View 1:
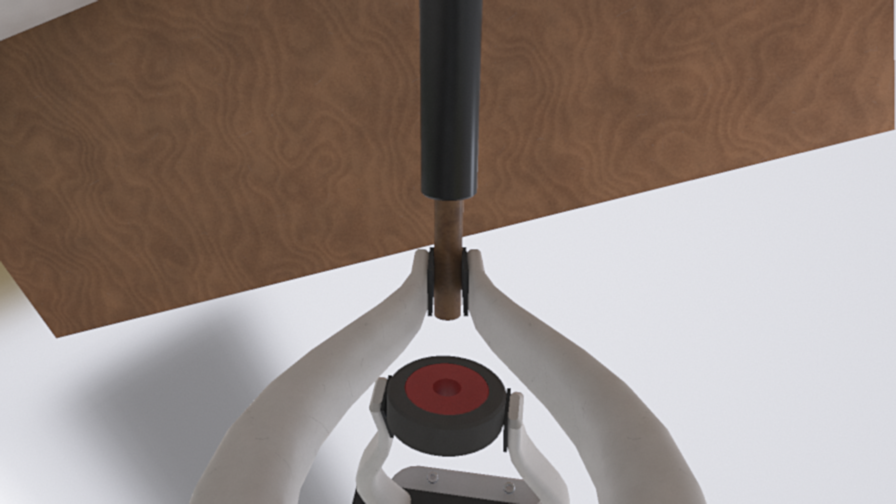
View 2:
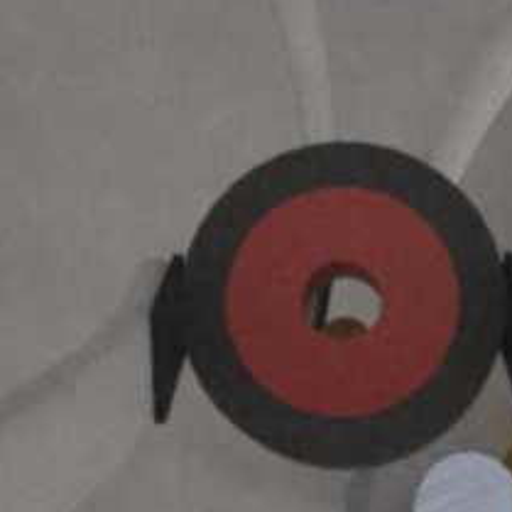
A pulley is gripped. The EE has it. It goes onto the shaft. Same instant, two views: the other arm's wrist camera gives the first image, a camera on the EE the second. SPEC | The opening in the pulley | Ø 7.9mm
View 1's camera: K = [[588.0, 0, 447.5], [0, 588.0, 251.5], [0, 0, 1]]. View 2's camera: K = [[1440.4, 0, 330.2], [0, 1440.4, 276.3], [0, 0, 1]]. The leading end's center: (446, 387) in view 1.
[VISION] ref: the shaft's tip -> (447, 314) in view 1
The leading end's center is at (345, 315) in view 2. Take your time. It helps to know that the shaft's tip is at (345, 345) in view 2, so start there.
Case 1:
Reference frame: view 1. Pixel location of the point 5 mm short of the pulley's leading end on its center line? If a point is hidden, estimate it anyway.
(446, 402)
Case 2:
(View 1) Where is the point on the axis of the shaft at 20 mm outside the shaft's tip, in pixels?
(446, 379)
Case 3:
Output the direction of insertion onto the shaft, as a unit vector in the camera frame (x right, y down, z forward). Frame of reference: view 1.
[0.01, -0.92, -0.38]
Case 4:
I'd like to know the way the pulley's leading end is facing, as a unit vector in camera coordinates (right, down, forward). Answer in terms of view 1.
[0.05, -0.92, -0.40]
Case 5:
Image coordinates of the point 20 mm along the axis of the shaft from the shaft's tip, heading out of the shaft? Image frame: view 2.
(345, 316)
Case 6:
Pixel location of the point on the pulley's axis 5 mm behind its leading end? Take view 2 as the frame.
(343, 307)
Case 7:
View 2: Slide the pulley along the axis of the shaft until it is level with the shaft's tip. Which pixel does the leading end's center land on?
(345, 347)
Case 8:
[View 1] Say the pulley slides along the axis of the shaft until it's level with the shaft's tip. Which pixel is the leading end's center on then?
(447, 313)
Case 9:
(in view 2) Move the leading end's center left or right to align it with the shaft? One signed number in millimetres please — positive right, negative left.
-0.1
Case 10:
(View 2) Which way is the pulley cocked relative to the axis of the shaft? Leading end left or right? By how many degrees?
Right, 2.4 degrees
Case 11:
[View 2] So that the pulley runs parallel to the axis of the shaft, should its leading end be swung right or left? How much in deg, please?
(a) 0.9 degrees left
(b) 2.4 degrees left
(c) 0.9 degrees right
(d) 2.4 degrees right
b
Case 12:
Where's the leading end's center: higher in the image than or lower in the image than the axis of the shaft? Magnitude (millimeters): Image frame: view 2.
Lower, 0.3 mm
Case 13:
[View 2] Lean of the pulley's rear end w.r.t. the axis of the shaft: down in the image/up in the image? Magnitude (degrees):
Down, 0.8 degrees
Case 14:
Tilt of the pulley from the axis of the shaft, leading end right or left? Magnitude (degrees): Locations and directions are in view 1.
Right, 2.2 degrees
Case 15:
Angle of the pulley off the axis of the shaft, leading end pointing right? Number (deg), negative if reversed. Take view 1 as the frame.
2.2
